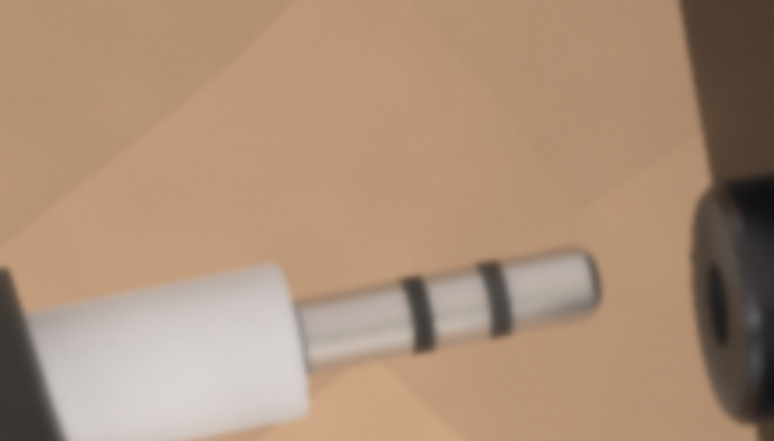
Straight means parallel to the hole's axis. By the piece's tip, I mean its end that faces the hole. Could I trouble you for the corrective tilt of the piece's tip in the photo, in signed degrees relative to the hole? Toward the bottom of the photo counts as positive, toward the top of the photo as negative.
+4°
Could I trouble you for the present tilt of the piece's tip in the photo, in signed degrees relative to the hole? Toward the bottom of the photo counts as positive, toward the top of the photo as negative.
-4°
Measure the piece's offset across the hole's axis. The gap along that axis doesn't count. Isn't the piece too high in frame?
Yes
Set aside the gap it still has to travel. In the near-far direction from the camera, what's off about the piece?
It's too far from the camera.
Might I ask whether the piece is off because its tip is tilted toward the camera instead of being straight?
No
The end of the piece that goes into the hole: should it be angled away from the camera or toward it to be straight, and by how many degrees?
Toward the camera, 4°
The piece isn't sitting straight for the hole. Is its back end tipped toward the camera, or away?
Toward
